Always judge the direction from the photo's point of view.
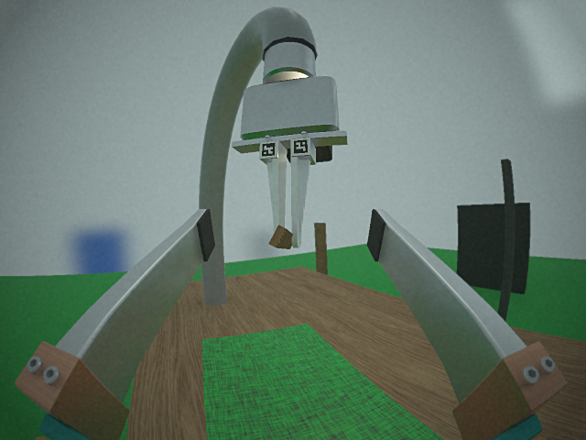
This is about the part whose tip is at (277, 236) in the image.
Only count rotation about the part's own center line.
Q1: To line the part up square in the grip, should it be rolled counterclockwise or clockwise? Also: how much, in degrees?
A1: Counterclockwise, 26°
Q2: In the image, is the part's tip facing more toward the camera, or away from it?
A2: Toward
